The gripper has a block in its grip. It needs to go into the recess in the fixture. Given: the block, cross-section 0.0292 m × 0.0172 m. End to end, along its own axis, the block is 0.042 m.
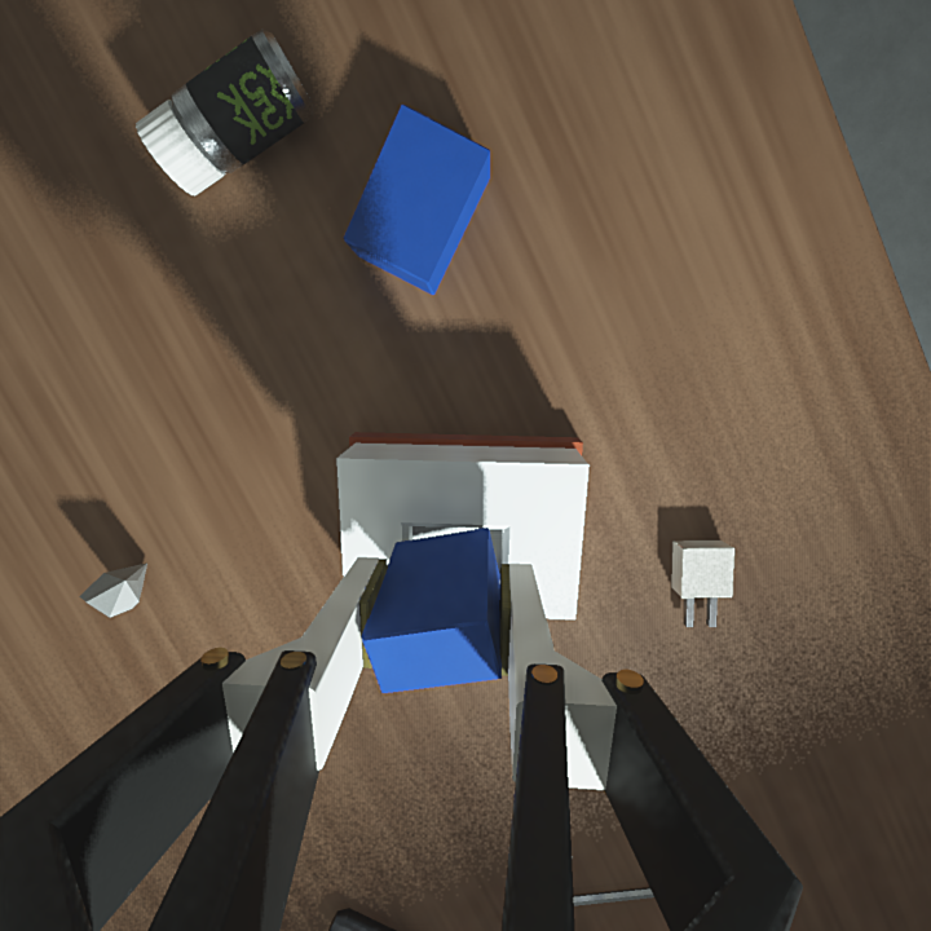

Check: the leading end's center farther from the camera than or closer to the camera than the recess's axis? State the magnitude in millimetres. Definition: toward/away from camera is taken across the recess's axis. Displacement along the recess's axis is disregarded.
0 mm

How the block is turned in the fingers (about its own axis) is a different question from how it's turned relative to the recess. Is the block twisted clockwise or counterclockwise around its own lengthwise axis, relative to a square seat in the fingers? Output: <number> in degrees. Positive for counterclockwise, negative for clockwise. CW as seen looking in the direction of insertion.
13.0

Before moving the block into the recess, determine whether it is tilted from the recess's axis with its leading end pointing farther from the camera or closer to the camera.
closer

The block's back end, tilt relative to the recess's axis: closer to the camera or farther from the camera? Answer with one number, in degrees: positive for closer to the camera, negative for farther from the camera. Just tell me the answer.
-6.5

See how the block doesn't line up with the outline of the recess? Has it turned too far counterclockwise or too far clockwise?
counterclockwise

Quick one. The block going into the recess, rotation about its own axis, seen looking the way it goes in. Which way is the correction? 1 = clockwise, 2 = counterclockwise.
1

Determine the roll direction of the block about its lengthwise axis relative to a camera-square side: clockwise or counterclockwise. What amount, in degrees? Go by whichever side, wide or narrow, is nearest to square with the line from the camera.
21.0 deg counterclockwise
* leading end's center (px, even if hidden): [448, 557]
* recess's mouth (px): [455, 556]
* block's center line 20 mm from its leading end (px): [441, 597]
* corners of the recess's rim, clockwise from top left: [408, 528], [503, 531], [501, 583], [409, 579]
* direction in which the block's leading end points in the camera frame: [0.05, -0.37, 0.93]
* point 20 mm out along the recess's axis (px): [450, 588]
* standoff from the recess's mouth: 2 mm
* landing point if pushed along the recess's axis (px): [448, 554]
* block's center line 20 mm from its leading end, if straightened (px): [442, 590]
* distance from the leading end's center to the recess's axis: 2 mm
